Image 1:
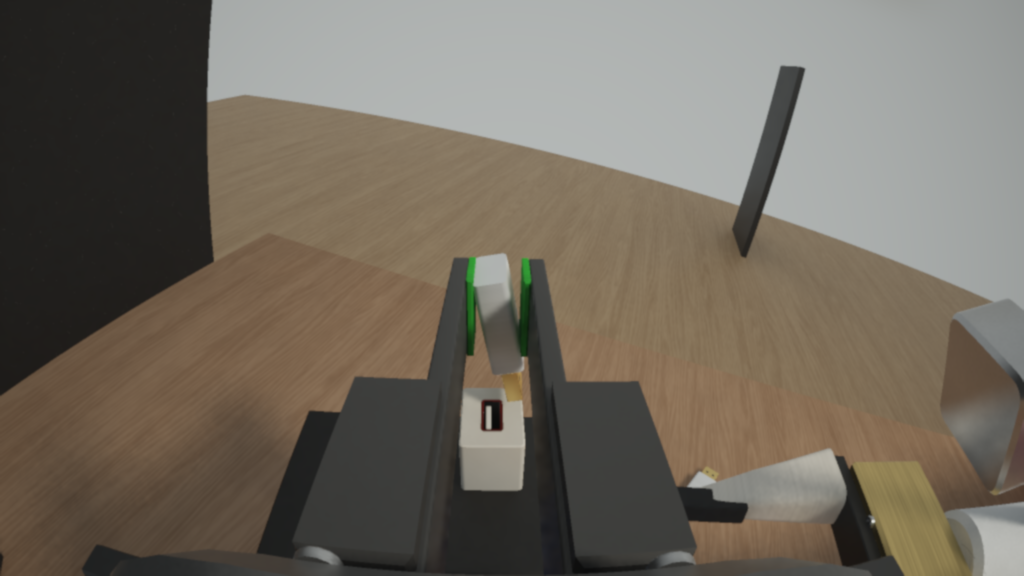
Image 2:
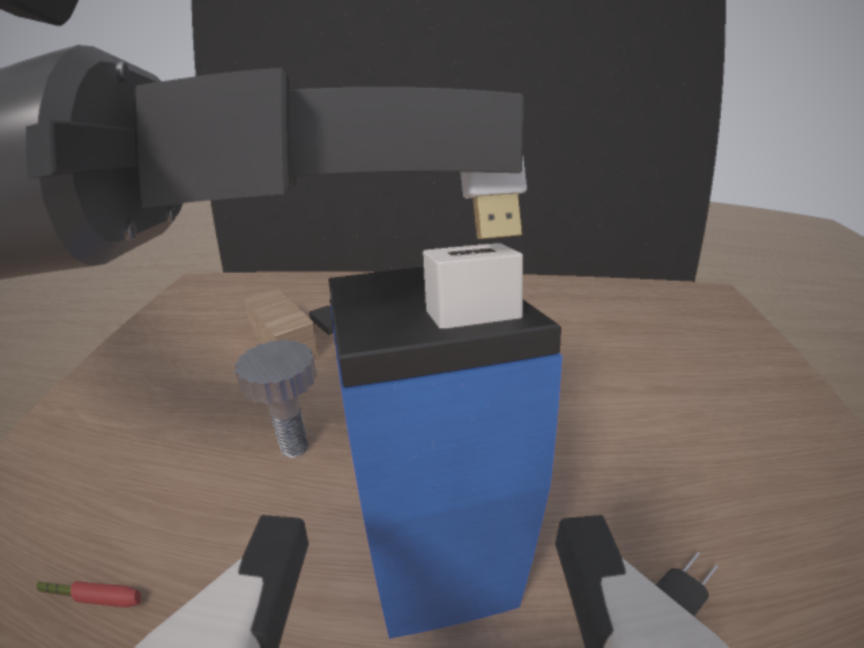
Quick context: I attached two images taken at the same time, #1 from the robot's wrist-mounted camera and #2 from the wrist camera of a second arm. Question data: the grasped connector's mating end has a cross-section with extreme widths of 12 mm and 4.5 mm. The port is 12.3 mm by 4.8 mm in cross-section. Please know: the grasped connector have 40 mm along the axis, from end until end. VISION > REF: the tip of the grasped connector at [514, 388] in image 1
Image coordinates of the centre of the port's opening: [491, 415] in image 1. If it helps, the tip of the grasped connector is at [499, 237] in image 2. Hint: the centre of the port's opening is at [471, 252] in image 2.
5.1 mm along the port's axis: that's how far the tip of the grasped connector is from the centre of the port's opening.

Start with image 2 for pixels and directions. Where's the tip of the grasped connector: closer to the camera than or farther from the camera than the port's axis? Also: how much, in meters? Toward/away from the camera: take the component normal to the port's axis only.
Closer, 0.0041 m

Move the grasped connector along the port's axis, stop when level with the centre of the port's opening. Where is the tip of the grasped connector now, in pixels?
[499, 254]

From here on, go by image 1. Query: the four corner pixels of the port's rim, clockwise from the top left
[483, 401], [499, 401], [500, 429], [483, 429]

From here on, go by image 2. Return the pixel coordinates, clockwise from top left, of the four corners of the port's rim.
[449, 252], [488, 248], [494, 251], [453, 255]

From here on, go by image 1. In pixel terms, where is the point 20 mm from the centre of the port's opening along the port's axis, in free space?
[492, 360]

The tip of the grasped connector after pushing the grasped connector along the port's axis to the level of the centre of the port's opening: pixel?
[514, 401]

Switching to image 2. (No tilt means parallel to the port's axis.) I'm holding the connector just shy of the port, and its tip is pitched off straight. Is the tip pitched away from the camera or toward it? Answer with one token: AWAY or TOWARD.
TOWARD

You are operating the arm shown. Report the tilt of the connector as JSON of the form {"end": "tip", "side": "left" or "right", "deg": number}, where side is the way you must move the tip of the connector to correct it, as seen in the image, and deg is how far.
{"end": "tip", "side": "left", "deg": 4}

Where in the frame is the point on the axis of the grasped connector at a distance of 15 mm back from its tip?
[493, 184]

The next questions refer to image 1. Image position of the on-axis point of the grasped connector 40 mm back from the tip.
[490, 269]

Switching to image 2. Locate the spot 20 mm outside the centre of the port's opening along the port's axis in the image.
[469, 184]

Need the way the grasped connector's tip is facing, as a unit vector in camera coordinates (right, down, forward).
[0.11, 0.98, 0.18]

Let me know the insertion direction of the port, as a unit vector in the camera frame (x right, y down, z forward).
[0.05, 0.93, 0.35]

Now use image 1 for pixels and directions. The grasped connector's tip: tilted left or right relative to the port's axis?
Right

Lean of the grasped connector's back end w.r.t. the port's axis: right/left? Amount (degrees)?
Left, 11°
